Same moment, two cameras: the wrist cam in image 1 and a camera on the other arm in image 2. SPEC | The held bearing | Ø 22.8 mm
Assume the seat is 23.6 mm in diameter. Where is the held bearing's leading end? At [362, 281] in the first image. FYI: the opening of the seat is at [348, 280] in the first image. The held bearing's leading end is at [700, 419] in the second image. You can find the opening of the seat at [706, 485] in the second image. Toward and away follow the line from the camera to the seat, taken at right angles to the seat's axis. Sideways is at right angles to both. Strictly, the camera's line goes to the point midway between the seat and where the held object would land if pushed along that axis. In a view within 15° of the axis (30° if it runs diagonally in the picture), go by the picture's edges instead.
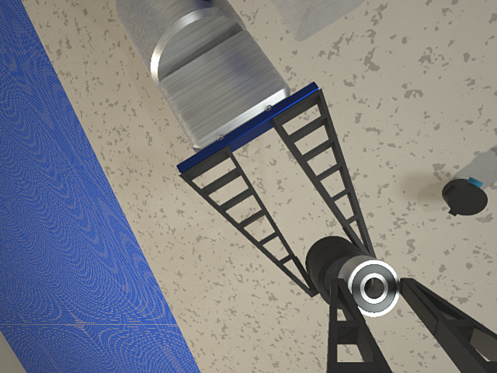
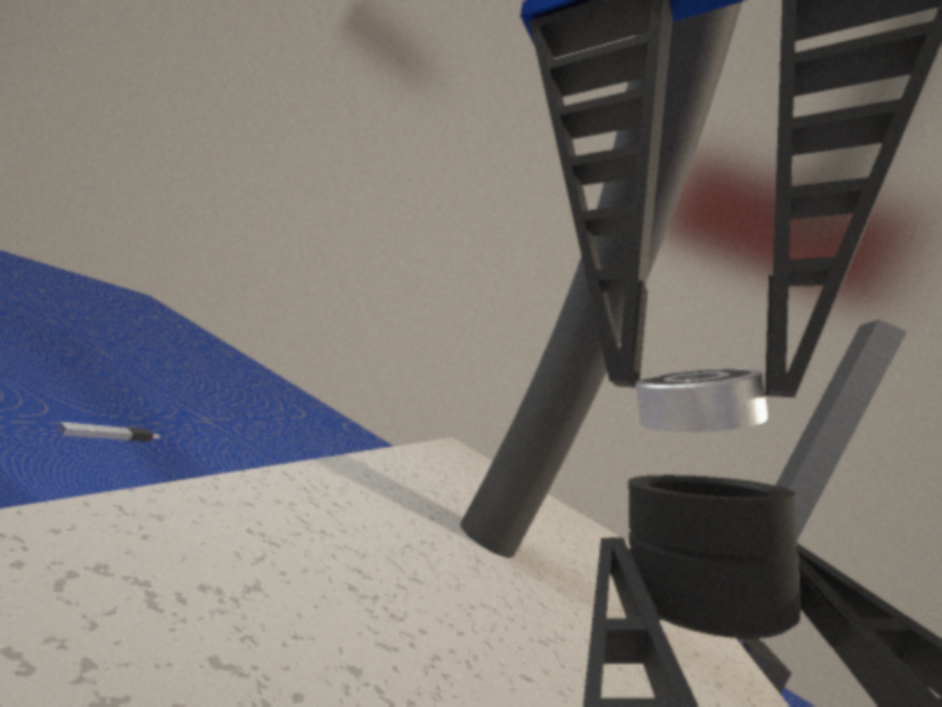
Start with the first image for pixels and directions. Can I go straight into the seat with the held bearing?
No. Swing the held bearing's rear end 10° left and 5° farther from the camera, pivoting on its leading end. Shift the held bearing 4.4 mm left and 4.8 mm farther from the camera. Then guide it straight in.
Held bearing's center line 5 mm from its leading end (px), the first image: [369, 285]
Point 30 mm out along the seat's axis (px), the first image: [382, 319]
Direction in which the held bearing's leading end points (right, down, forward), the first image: [-0.12, 0.06, 0.99]
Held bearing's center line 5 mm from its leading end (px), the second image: [697, 394]
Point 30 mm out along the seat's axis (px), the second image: [702, 340]
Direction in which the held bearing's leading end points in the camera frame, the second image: [0.13, 0.99, 0.03]
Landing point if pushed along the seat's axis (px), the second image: [702, 489]
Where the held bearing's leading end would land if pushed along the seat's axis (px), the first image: [349, 268]
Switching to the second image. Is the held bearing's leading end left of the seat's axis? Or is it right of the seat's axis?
Left
